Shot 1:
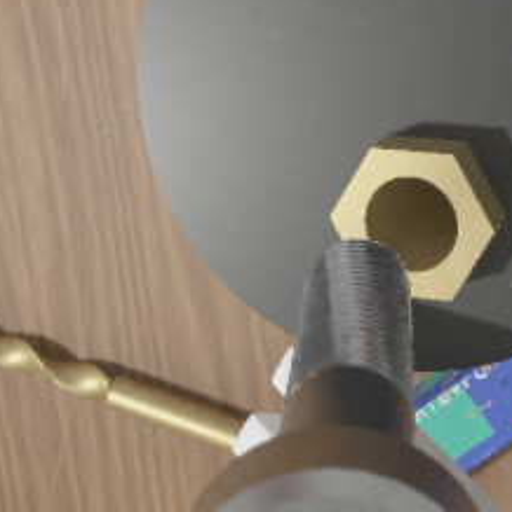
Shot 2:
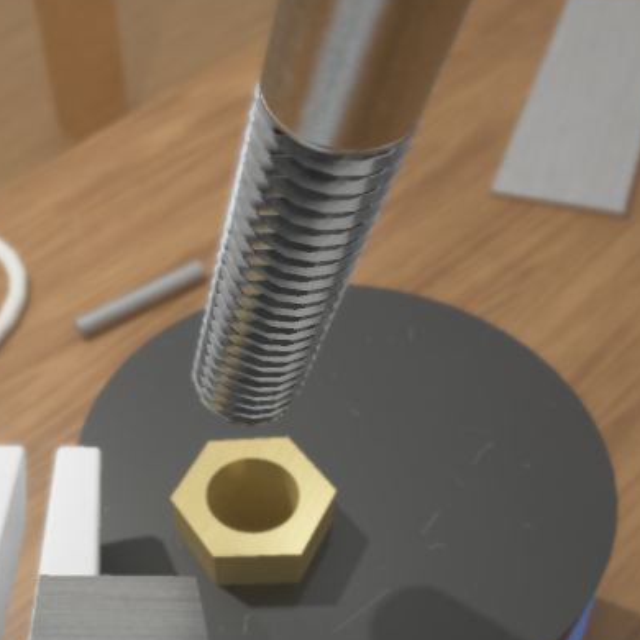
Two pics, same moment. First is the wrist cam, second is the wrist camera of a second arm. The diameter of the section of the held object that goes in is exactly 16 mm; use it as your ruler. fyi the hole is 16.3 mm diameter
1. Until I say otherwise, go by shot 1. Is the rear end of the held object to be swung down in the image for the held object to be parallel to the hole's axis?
yes
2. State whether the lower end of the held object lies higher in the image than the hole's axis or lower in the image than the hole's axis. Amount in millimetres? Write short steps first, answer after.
Tip at (358, 288), hole at (410, 224)
Gap along the axis ≈ 29.7 mm
Pushed straight in, it lands at (411, 230)
Its miss has a component of 6.2 px down in the image
Scale that way ≈ 5.89 px/mm
Offset = 6.2 / 5.89 = 1.1 mm
So: lower, 1.1 mm
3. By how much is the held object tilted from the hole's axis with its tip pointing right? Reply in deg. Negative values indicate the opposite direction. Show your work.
Tip at (358, 288)
50 mm back along its center line: (348, 419)
If it were straight, that would be at (233, 427)
The difference has a component of 109.7 px right
At about 8.09 px/mm, that's 109.7 / 8.09 = 13.6 mm
Its rear end leans asin(13.6 / 50) = 16° that way, so its tip points left
So: -16
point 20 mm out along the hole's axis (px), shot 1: (377, 261)
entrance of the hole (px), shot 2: (252, 494)
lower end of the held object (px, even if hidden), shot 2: (245, 381)
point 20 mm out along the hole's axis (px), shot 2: (251, 420)
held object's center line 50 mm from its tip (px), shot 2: (331, 119)
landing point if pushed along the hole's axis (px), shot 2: (247, 497)
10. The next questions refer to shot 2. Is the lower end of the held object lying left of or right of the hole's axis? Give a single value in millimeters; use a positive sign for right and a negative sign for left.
-0.9
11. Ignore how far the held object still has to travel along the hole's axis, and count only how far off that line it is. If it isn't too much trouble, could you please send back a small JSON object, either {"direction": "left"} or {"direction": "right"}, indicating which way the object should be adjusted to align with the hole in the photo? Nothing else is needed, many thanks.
{"direction": "right"}
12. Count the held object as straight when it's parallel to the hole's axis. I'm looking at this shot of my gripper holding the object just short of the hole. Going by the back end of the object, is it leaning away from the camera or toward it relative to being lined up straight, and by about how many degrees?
Toward the camera, 12°
